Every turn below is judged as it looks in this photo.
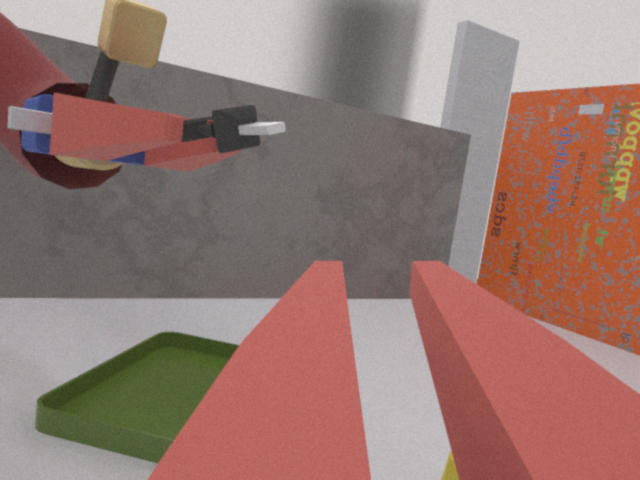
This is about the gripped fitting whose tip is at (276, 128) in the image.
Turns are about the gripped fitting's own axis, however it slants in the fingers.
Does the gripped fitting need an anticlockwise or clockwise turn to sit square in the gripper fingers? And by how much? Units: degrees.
Clockwise, 17°
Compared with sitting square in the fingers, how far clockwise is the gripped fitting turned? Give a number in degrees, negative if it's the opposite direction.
-17
